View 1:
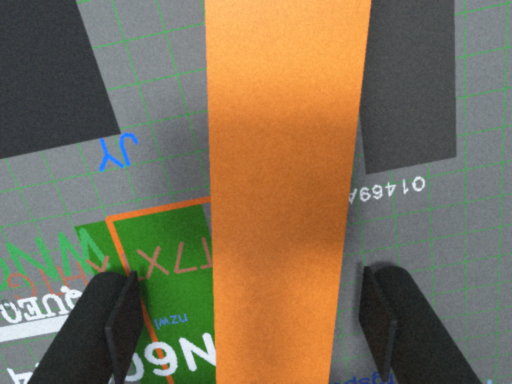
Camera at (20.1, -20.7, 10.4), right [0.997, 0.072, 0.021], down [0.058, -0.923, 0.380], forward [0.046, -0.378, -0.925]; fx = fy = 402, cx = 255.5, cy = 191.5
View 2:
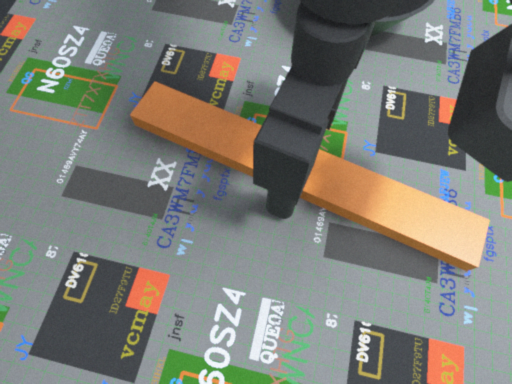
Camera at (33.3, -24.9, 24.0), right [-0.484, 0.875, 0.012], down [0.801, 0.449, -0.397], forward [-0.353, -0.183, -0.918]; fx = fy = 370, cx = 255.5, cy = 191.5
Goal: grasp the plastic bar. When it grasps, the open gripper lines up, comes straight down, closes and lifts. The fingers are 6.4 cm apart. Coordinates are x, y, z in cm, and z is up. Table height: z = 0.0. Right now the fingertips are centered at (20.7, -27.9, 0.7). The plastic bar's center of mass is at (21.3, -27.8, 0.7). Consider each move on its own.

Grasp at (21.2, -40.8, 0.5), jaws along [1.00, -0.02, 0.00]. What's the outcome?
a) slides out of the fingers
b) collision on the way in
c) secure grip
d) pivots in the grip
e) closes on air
c

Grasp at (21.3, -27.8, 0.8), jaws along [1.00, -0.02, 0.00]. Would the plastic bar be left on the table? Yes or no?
No

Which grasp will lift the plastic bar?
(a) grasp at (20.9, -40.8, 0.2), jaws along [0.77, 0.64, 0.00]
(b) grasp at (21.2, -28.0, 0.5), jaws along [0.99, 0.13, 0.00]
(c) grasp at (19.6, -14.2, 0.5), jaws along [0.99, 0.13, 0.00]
(b)

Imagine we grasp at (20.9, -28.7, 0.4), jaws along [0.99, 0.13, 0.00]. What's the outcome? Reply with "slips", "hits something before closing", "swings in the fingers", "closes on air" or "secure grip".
secure grip

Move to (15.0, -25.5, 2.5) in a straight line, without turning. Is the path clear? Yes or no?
No

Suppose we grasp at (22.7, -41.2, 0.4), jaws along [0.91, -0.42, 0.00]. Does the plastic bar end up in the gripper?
No

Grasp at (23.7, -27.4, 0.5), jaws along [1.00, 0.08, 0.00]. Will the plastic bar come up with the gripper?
No.

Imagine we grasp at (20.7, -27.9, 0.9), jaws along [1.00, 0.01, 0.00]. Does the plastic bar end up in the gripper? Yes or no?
Yes

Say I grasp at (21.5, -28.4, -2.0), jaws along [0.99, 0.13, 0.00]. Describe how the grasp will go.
A finger hits the table on the way in.
